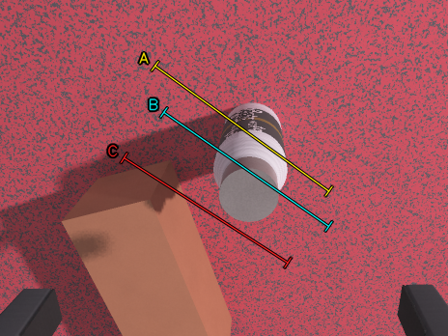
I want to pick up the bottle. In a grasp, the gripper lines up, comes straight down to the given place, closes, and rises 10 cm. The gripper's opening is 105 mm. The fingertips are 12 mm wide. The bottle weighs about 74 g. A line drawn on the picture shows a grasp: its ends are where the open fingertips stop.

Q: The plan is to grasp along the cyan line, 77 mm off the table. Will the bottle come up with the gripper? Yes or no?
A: Yes
